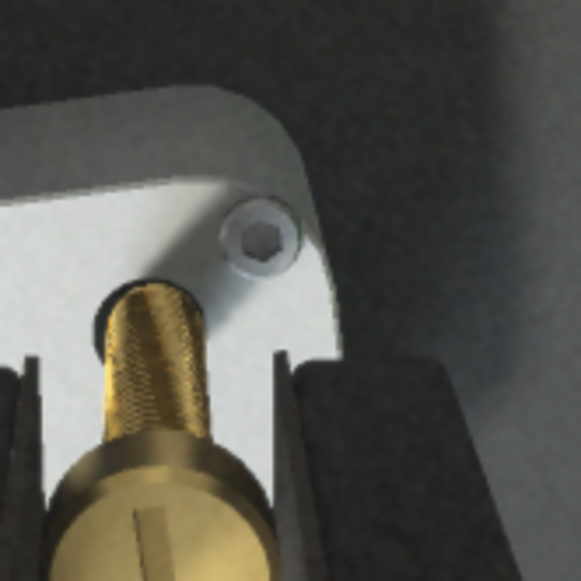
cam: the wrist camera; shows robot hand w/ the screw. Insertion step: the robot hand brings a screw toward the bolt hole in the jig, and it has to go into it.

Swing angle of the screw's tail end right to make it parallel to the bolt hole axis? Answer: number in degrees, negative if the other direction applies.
0
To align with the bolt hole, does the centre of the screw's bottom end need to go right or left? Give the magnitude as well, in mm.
Left, 0.4 mm
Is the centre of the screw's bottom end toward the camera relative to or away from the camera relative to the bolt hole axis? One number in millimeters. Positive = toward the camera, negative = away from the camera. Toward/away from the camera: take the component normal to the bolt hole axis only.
0.5
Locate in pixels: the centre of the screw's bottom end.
(155, 328)
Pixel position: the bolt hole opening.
(150, 333)
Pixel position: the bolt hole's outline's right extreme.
(208, 332)
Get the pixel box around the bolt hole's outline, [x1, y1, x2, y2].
[92, 277, 208, 388]
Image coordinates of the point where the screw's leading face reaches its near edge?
(154, 283)
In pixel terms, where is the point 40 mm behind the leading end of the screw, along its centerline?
(158, 512)
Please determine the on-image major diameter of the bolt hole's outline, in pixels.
116 px
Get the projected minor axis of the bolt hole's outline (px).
110 px
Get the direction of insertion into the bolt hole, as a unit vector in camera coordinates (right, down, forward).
[0.00, -0.37, 0.93]
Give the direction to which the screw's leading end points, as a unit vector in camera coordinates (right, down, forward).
[0.00, -0.37, 0.93]
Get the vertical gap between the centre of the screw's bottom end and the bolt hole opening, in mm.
0.2 mm
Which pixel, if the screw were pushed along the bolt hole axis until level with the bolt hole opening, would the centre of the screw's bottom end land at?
(155, 328)
